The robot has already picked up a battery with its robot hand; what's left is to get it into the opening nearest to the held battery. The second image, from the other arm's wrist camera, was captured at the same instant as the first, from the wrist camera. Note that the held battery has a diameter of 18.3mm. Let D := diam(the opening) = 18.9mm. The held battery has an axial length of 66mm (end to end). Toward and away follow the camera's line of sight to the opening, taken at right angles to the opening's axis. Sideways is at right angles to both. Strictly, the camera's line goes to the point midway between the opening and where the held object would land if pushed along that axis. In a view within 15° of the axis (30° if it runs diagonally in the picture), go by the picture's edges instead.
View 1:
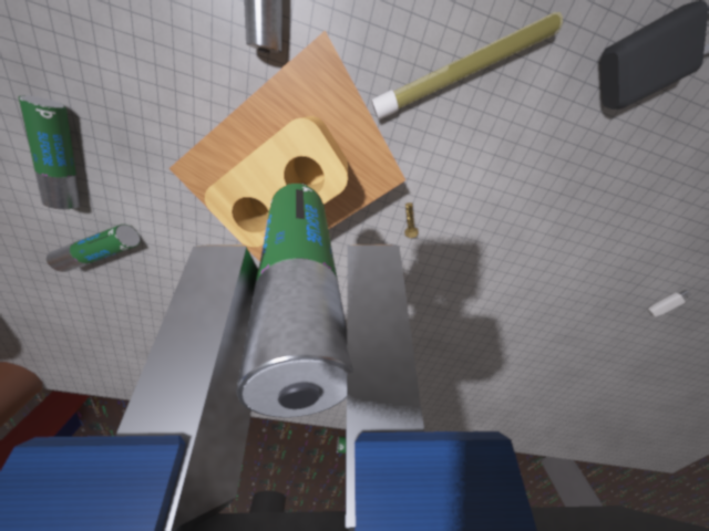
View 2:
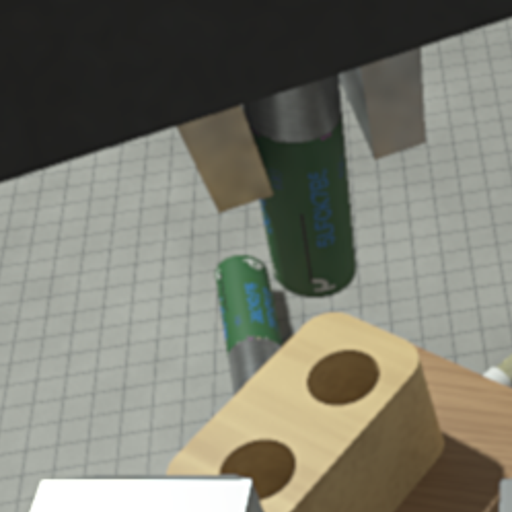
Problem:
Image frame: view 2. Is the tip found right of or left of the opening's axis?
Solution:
Right
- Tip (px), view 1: (297, 208)
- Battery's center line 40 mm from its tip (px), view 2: (294, 117)
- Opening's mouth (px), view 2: (343, 377)
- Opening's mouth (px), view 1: (304, 177)
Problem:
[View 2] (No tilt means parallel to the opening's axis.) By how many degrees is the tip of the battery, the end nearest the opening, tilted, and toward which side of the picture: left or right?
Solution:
9° to the left
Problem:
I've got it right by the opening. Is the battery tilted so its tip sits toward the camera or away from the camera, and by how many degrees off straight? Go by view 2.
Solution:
Tip away from the camera, 7°
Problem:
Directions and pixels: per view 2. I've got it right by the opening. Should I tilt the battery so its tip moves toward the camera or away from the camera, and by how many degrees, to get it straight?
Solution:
Tip toward the camera, 7°
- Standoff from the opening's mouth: 37.3 mm
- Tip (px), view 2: (315, 268)
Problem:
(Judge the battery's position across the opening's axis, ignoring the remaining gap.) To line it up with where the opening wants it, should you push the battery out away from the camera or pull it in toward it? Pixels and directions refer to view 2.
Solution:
Push out
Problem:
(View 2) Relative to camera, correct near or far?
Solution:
Far
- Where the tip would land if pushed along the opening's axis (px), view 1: (311, 182)
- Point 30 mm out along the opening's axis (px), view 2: (308, 290)
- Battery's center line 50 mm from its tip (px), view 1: (298, 318)
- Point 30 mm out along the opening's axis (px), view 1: (292, 195)
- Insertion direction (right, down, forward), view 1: [-0.02, -0.51, 0.86]
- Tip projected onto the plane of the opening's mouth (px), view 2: (357, 379)
